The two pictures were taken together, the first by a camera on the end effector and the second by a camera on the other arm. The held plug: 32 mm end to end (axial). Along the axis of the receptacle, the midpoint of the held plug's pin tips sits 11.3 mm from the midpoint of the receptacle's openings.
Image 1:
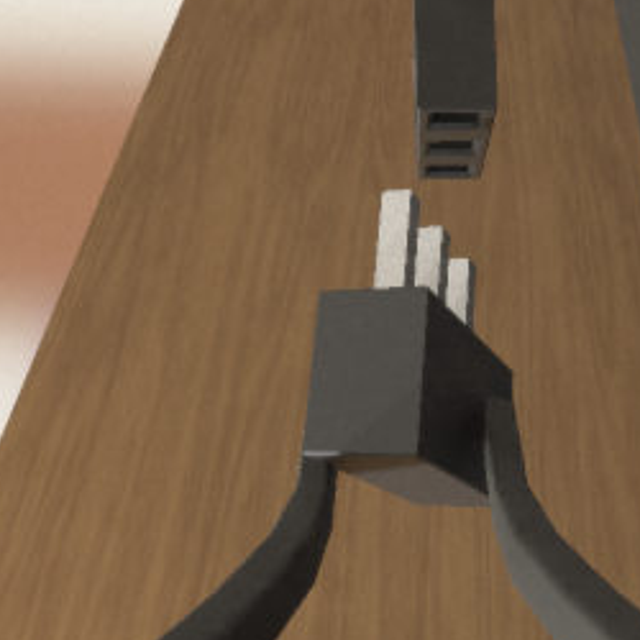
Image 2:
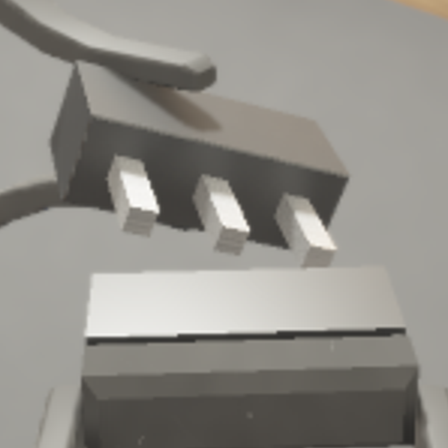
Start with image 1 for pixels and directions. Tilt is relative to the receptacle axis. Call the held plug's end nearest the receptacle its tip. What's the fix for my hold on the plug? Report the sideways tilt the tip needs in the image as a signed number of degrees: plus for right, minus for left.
-5°
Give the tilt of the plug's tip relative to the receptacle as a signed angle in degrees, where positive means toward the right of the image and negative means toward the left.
+5°
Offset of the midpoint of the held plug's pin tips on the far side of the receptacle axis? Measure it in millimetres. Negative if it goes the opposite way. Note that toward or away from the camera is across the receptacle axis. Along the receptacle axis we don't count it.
-0.5
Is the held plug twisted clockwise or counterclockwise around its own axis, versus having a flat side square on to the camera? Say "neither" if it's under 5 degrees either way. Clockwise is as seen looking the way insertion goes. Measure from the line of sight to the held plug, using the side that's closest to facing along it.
counterclockwise
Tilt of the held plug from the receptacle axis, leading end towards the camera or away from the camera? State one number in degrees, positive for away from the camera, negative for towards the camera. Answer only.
+10
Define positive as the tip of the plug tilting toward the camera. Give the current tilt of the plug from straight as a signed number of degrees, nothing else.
-10
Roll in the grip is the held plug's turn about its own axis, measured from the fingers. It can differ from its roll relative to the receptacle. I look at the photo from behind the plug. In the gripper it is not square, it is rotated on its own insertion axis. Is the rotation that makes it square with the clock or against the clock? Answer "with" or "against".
with
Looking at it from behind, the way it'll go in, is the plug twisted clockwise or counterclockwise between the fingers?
counterclockwise
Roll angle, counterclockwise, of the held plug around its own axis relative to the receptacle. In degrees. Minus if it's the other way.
+20
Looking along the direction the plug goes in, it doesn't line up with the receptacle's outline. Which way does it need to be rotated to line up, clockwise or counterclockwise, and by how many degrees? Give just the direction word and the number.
clockwise 20
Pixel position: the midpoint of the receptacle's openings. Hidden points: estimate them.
(452,148)
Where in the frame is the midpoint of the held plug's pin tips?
(433,232)
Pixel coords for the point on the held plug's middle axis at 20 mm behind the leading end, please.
(423,383)
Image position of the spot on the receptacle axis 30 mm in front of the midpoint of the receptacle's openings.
(459,376)
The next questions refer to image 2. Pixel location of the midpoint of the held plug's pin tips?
(231,241)
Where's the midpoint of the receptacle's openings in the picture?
(239,305)
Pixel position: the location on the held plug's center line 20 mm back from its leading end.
(200,167)
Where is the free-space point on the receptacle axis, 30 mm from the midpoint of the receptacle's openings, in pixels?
(227,201)
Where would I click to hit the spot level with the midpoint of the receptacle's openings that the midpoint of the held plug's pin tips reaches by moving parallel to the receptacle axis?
(236,283)
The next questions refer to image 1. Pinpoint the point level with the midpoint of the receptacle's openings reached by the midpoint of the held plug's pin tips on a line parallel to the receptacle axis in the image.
(430,148)
